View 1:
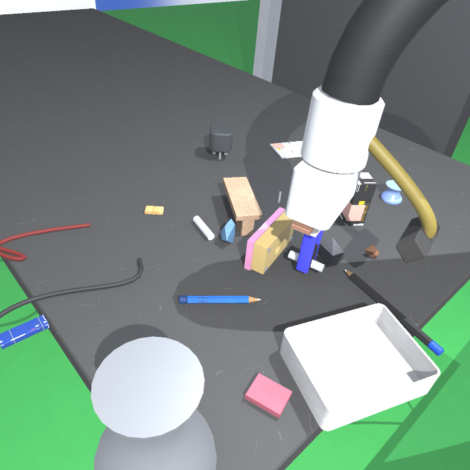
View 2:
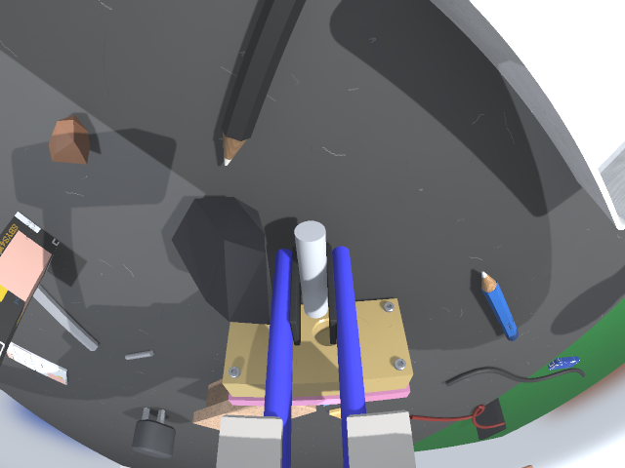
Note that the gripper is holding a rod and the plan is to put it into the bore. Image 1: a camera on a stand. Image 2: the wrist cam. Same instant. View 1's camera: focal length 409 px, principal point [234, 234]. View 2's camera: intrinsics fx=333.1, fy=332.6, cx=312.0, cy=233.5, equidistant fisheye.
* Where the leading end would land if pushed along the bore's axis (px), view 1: [278, 249]
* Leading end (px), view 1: [289, 254]
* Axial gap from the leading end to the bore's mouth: 15.9 mm
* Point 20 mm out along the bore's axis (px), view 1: [291, 255]
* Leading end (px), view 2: [315, 308]
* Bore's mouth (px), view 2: [328, 332]
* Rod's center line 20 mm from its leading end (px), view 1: [303, 260]
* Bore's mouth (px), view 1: [277, 249]
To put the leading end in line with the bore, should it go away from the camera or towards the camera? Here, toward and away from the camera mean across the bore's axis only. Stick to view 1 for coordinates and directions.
Towards
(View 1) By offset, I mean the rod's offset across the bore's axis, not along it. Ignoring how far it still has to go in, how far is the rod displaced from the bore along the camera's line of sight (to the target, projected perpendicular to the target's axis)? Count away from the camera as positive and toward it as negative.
+6.1 mm
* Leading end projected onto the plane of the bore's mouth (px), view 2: [317, 326]
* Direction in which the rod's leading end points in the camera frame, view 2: [0.05, 0.73, 0.68]
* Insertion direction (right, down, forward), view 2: [0.05, 0.73, 0.68]
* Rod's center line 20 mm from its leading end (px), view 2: [313, 280]
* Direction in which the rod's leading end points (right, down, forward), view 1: [-0.85, -0.38, 0.37]
